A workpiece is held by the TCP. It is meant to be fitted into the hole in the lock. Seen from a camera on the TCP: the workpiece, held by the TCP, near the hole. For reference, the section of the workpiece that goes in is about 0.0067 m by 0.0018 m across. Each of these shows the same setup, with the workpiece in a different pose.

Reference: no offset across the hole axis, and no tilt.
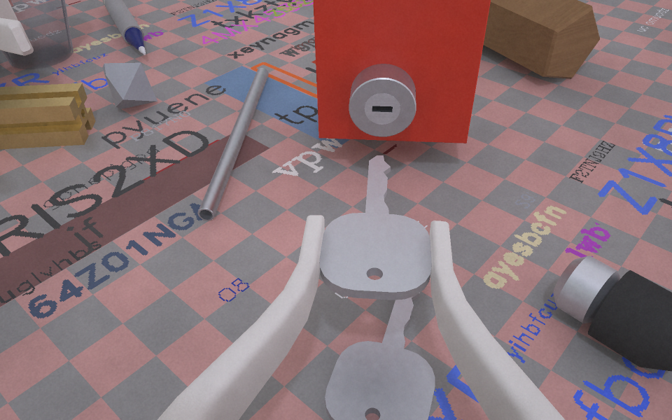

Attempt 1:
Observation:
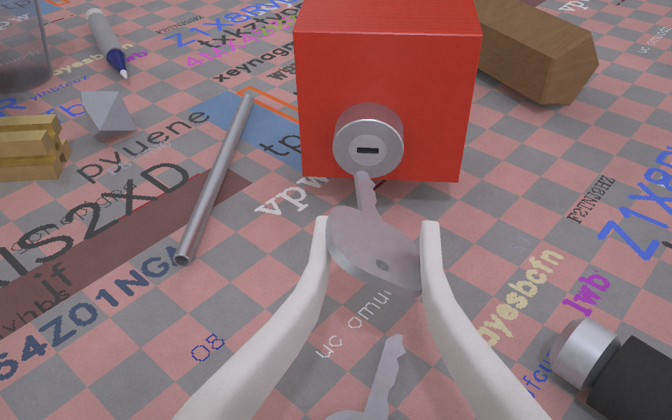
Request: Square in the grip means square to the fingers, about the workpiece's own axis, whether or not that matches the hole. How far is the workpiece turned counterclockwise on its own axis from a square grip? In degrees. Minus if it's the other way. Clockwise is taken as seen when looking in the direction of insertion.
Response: -29
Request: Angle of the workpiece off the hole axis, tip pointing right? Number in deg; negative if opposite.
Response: -6
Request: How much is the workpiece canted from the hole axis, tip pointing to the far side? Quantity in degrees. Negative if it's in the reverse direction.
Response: +10
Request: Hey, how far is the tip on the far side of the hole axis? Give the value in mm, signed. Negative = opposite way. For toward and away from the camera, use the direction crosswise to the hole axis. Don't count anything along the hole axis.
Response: +1
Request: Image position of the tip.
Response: (363, 174)
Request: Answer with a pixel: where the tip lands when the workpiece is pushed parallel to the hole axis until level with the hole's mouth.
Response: (365, 153)

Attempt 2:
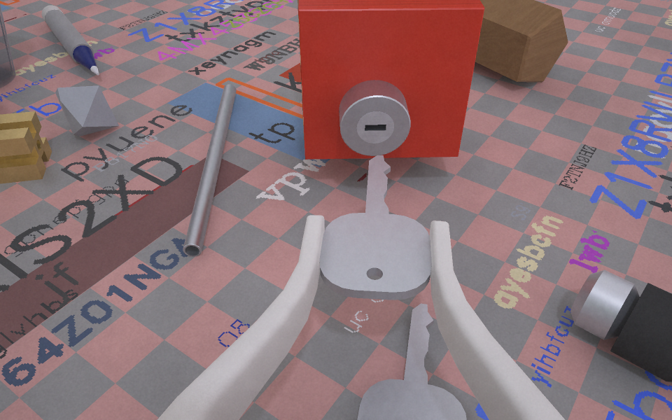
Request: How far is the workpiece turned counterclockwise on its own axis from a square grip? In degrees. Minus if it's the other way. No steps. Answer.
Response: 0
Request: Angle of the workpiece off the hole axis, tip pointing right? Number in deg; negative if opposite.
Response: +7
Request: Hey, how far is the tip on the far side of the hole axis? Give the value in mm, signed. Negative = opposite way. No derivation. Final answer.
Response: 0
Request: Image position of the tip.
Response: (380, 157)
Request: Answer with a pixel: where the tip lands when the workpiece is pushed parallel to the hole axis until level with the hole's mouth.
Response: (375, 127)

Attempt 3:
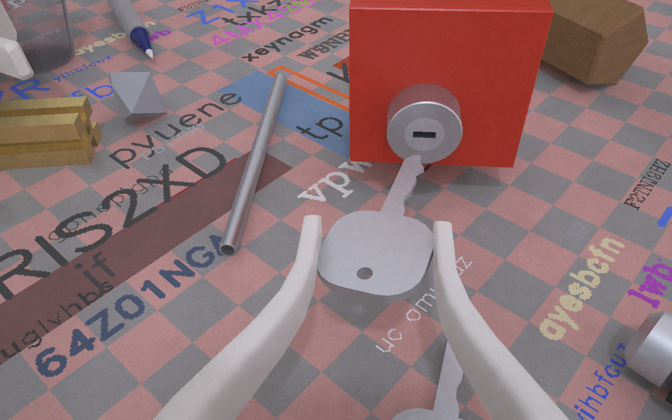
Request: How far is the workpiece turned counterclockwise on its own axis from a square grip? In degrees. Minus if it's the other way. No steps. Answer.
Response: +5
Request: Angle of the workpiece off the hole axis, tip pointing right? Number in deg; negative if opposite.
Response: +16
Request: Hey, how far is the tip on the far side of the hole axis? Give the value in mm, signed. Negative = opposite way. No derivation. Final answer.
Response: +2
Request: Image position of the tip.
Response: (417, 157)
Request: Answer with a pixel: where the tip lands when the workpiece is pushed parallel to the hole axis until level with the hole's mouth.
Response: (417, 139)

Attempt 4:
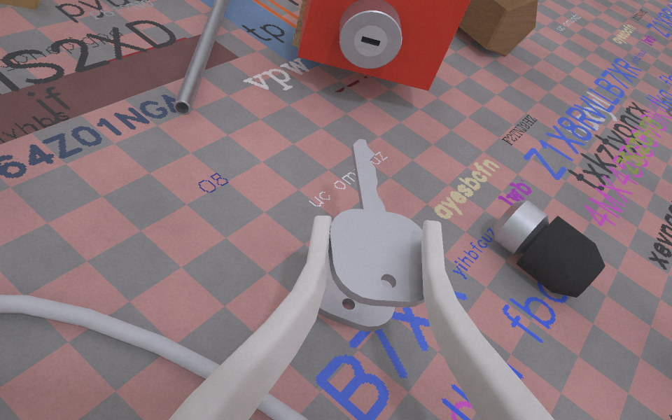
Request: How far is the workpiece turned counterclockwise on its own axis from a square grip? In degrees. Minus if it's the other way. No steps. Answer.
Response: -18
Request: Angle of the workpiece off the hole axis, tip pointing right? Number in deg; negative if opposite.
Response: -6
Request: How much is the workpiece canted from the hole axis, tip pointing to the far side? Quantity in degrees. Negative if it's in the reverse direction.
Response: -7
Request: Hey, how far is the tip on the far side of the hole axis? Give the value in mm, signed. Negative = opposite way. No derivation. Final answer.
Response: +1
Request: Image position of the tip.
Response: (361, 141)
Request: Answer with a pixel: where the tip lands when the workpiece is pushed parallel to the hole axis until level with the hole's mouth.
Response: (358, 45)

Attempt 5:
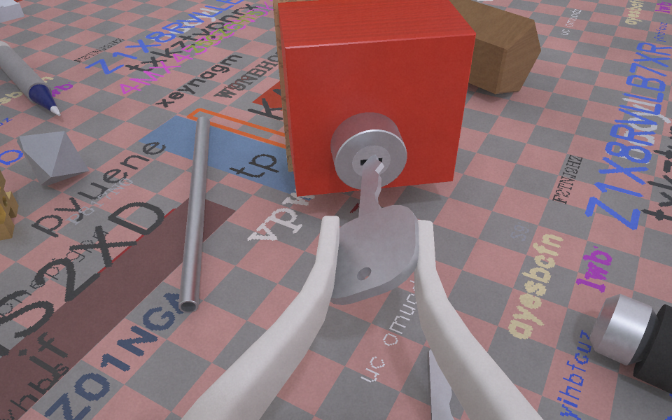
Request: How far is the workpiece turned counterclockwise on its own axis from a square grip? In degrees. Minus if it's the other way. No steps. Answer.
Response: +31
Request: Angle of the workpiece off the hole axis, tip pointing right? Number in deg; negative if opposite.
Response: +12
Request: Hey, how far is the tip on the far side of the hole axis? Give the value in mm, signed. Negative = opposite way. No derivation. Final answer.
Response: -4
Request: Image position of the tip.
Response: (374, 157)
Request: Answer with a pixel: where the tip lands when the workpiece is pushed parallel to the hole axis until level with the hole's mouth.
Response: (371, 150)

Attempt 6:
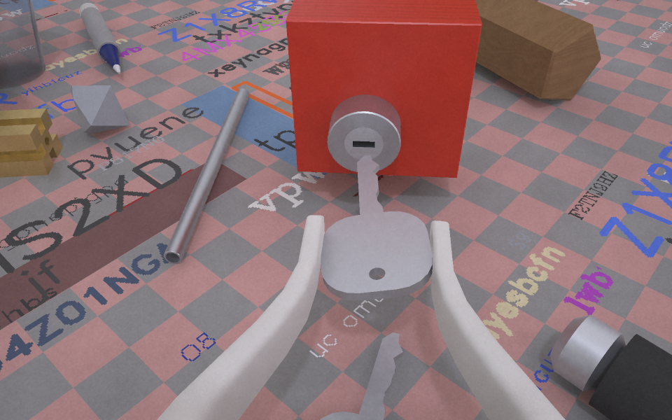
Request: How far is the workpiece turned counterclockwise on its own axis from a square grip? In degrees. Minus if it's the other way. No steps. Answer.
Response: +8
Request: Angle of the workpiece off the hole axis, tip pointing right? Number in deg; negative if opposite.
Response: -5
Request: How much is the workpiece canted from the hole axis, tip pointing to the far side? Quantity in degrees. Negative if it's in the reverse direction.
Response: 0
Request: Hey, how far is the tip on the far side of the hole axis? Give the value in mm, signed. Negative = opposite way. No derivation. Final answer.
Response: 0
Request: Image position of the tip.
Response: (367, 157)
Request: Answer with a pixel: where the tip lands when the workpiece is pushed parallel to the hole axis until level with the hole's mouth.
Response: (368, 144)

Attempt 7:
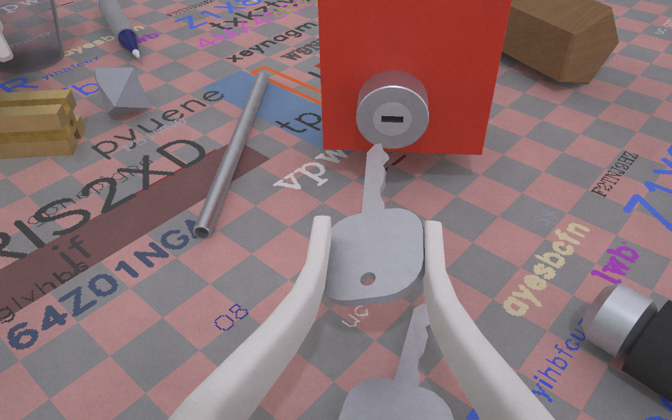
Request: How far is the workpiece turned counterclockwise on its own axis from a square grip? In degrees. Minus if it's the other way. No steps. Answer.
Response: +19
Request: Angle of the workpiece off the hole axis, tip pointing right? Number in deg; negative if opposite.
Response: +1
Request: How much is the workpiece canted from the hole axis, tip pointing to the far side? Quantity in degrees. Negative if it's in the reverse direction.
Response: -8
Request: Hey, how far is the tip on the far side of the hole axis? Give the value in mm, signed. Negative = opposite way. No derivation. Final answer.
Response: 0
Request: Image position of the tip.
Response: (378, 145)
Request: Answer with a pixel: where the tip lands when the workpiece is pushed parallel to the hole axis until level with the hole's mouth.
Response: (380, 120)
